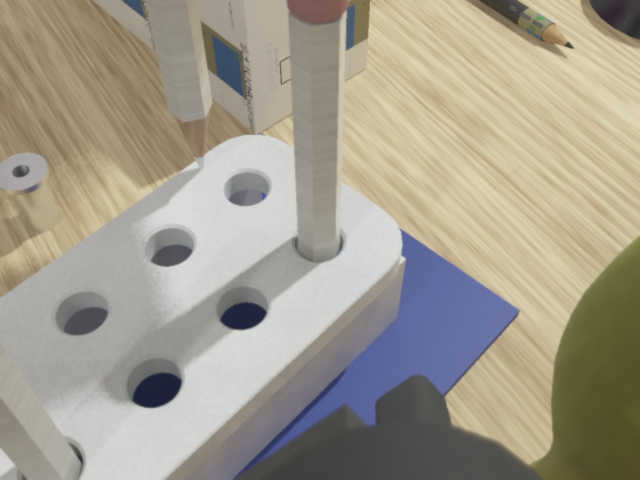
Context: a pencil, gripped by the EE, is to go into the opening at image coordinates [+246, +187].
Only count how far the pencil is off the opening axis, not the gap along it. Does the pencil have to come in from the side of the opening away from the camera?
Yes
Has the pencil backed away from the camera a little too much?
Yes
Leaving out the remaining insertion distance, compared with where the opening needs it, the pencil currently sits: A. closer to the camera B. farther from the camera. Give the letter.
B
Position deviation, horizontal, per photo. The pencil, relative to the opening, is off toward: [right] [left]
Left
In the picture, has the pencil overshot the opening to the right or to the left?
It has overshot to the left.
